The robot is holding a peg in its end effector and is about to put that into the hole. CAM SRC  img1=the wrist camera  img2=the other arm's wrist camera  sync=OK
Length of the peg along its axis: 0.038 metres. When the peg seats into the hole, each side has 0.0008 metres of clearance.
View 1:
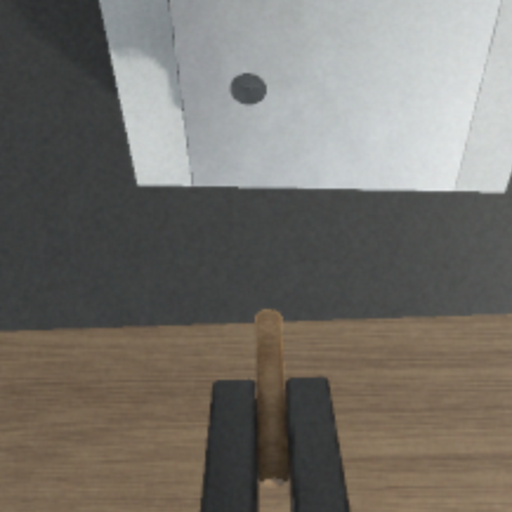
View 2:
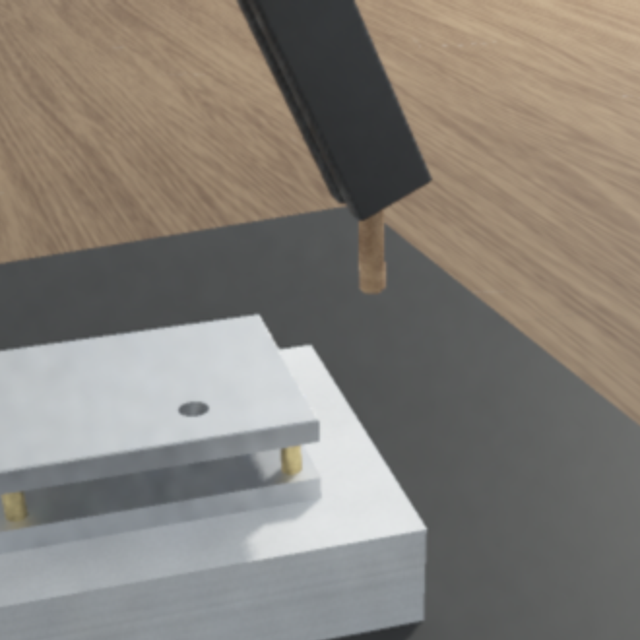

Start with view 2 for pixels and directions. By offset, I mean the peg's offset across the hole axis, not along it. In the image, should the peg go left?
Yes
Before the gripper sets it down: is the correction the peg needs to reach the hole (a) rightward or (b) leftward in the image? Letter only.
b
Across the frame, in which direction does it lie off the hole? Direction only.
right
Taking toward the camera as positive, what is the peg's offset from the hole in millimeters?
-14 mm
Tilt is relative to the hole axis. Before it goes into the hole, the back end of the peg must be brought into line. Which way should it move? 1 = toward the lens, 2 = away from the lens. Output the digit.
1
